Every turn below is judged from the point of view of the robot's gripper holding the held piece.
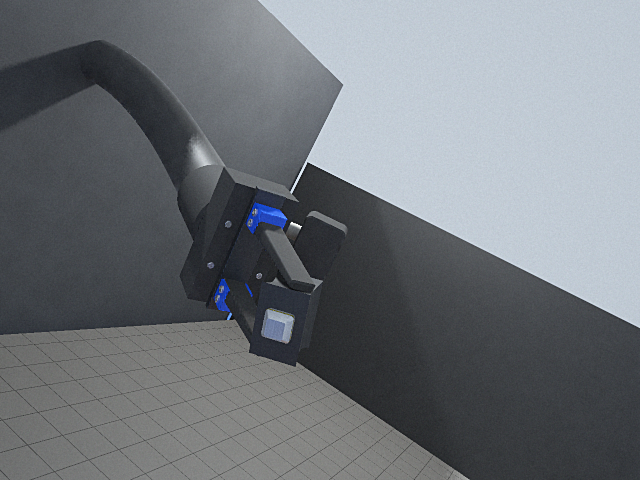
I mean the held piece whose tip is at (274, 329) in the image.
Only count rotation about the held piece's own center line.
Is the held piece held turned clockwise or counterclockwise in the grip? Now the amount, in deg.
Clockwise, 13°
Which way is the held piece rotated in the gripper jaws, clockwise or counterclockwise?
Clockwise
